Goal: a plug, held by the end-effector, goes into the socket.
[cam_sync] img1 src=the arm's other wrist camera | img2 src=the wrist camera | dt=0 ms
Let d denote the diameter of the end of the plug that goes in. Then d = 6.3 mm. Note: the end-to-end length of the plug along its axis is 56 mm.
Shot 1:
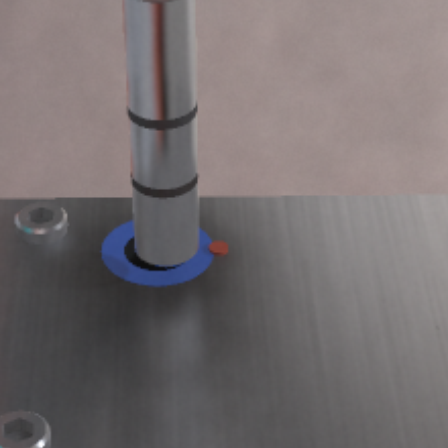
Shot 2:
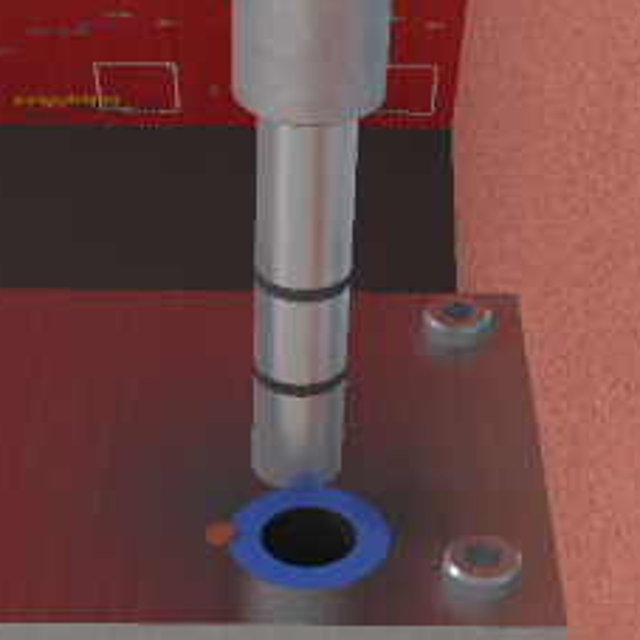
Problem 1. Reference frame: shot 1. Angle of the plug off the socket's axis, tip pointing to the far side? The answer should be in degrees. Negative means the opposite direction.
0.0
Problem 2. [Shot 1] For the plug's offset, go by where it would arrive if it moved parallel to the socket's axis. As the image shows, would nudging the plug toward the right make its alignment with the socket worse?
Yes
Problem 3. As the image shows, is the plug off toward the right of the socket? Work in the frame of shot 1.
Yes
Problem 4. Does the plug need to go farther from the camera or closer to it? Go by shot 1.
Farther from the camera, by 3.9 mm.
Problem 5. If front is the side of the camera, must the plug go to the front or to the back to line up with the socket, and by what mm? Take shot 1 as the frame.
To the back, 3.9 mm.
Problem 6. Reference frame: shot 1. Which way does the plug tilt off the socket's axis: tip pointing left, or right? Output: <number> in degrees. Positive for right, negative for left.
1.3
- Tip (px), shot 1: (166, 253)
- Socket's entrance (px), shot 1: (157, 250)
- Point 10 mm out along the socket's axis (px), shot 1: (156, 169)
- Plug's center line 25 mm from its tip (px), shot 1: (159, 27)
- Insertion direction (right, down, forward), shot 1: [0.01, 0.77, 0.64]
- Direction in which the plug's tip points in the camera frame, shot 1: [0.03, 0.77, 0.64]
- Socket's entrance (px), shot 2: (308, 536)
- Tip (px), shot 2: (296, 473)
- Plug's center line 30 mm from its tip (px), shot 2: (308, 89)
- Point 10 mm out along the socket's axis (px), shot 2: (309, 423)
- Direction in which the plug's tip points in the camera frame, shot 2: [-0.03, 0.77, 0.64]
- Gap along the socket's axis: 2.7 mm
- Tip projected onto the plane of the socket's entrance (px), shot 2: (296, 502)
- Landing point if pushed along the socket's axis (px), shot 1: (167, 274)
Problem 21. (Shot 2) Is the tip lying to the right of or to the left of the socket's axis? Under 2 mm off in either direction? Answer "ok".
ok
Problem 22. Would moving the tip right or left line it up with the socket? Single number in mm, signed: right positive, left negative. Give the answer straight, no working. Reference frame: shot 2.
0.9
